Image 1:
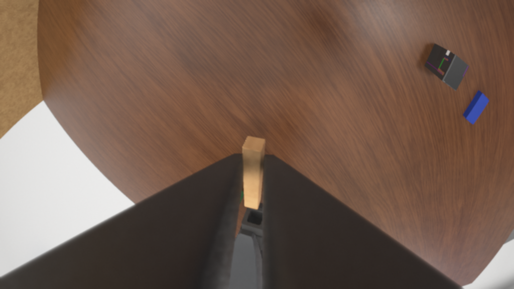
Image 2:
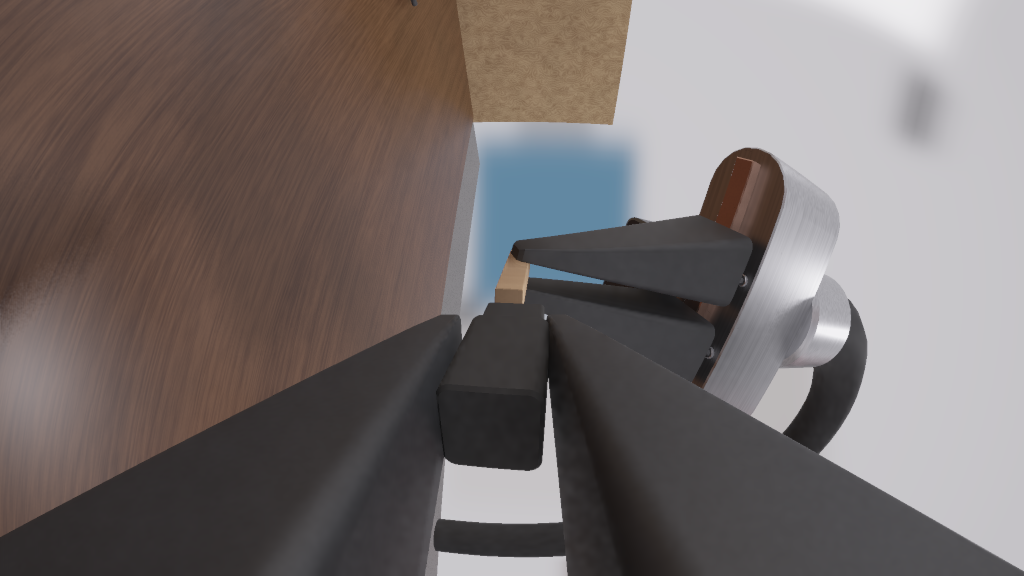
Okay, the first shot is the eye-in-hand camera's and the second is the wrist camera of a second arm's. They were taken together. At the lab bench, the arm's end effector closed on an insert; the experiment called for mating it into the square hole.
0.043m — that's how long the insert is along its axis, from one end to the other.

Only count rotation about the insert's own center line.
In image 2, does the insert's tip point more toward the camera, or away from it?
Toward

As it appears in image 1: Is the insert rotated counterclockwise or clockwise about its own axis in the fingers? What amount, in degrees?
13° clockwise
